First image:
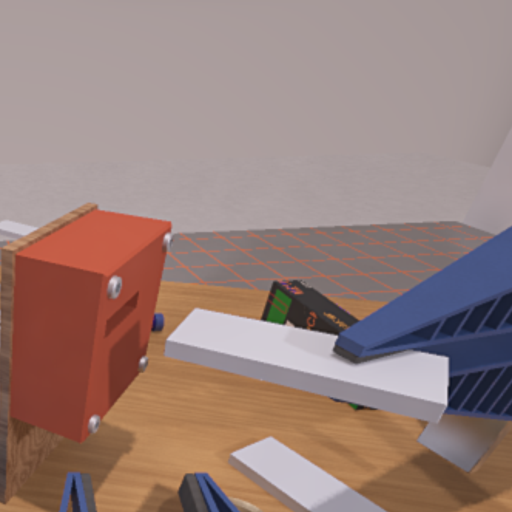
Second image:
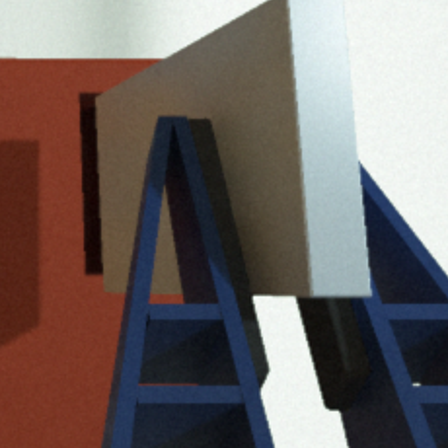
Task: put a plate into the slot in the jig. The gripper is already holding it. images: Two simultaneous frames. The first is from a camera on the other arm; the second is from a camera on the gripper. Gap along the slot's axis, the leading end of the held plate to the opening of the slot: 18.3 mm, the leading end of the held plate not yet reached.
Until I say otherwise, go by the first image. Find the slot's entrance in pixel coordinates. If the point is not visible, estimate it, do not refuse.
(122, 313)

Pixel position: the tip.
(179, 330)

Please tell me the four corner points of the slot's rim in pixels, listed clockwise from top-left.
(106, 320), (139, 290), (136, 307), (103, 339)

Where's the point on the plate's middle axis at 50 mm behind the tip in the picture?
(368, 372)

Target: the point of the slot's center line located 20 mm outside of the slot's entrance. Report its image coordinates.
(184, 329)

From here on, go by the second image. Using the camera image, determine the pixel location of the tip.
(118, 193)

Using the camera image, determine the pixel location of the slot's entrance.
(102, 182)

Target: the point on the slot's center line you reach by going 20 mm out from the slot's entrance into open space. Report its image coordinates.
(133, 176)

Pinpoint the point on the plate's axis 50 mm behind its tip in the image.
(257, 157)

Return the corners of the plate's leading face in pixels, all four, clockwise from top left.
(95, 97), (132, 98), (142, 292), (103, 292)

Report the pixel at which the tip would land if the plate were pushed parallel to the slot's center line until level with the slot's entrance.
(91, 197)

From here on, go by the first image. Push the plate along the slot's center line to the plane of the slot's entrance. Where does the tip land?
(124, 316)

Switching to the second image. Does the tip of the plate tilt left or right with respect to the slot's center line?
left

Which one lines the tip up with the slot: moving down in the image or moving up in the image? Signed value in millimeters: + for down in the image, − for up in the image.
-2.2

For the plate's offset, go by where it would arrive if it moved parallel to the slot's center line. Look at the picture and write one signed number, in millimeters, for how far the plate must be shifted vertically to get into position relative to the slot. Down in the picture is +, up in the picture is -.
-2.2 mm

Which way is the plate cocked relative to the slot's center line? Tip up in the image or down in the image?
down

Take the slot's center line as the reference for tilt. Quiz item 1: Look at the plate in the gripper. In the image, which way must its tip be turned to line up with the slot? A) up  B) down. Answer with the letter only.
A

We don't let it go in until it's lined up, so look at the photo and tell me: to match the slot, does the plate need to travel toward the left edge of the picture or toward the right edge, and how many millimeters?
Toward the right edge, 1.9 mm

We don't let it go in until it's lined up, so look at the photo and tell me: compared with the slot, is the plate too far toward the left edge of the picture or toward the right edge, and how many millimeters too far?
Toward the left edge, 1.9 mm

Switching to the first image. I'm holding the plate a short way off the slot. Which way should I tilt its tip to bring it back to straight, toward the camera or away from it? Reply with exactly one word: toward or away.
toward

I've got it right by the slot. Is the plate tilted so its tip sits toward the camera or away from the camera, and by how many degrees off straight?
Tip away from the camera, 3°

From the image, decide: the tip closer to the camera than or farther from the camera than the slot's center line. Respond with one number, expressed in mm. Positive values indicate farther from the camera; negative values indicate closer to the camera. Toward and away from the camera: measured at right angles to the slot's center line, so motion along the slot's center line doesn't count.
2.8
